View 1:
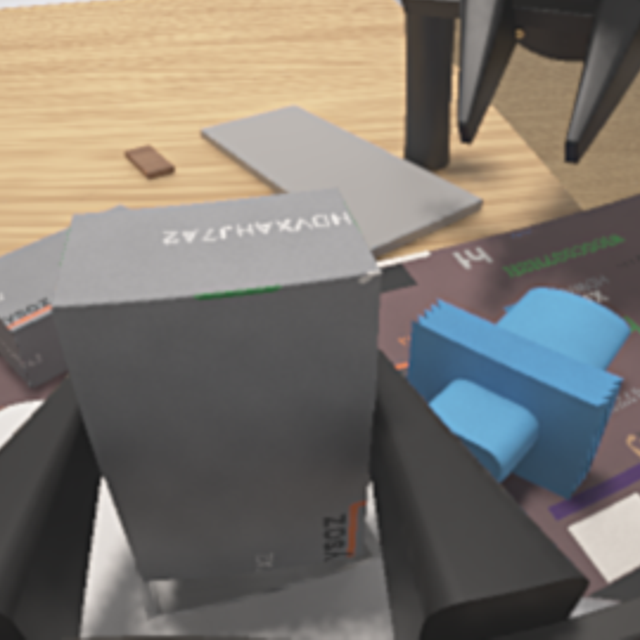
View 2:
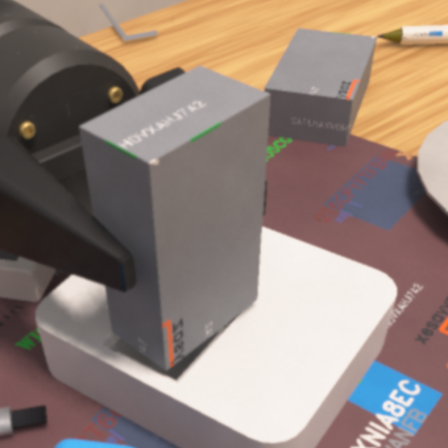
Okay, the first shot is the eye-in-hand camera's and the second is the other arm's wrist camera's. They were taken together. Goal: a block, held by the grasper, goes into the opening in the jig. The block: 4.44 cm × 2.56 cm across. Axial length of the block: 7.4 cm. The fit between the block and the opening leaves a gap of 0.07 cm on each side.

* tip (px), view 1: x=246, y=524
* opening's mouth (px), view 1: x=248, y=536
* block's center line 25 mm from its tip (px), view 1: x=236, y=454
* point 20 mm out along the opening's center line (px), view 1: x=240, y=484
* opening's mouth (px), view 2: x=182, y=318
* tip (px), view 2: x=186, y=315
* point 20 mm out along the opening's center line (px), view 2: x=180, y=273
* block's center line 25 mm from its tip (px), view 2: x=183, y=257
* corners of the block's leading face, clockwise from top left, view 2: x=112, y=332, x=203, y=267, x=257, y=299, x=166, y=371
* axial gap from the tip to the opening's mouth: 2 mm
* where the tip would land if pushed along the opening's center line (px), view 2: x=186, y=320
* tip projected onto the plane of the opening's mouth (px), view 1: x=247, y=529

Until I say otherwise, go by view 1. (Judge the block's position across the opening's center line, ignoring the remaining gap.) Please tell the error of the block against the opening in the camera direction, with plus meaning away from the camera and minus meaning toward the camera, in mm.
+2 mm

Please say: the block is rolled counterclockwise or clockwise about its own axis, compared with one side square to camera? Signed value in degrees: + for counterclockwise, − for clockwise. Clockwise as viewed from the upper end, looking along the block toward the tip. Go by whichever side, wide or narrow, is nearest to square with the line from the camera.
0

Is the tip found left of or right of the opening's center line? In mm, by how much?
0 mm

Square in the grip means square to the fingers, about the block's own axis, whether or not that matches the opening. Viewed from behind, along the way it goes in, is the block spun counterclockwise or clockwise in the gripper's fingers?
counterclockwise

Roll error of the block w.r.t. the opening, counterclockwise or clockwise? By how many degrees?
clockwise, 10 deg

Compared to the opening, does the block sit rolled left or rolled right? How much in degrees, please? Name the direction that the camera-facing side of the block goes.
left, 10 deg

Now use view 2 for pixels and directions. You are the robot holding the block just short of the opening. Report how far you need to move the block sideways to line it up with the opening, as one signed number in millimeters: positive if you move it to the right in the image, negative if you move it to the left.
-1 mm

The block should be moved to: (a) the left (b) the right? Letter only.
a

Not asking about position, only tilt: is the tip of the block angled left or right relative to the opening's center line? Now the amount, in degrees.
0 deg
